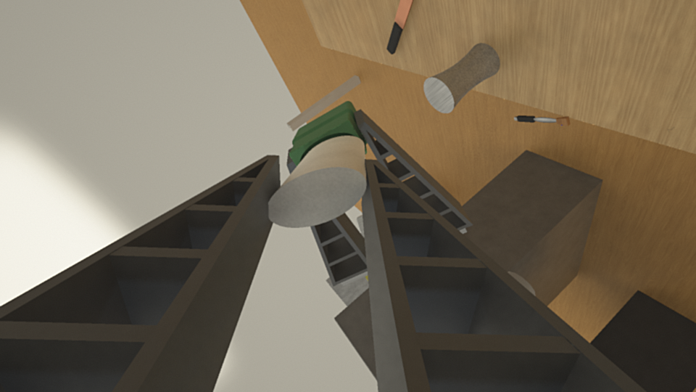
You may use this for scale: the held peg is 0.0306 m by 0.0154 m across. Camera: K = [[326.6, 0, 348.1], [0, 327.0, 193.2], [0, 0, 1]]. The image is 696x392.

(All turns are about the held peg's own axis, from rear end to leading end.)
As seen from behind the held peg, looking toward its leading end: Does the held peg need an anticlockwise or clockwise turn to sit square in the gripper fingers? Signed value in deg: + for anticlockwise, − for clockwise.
-25.3

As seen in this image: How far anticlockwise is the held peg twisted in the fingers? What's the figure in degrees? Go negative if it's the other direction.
25.3

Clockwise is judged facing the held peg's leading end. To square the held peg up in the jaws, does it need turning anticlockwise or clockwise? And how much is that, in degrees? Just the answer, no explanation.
25.3 degrees anticlockwise

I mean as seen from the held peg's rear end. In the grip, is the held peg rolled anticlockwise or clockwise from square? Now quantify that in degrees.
25.3 degrees anticlockwise
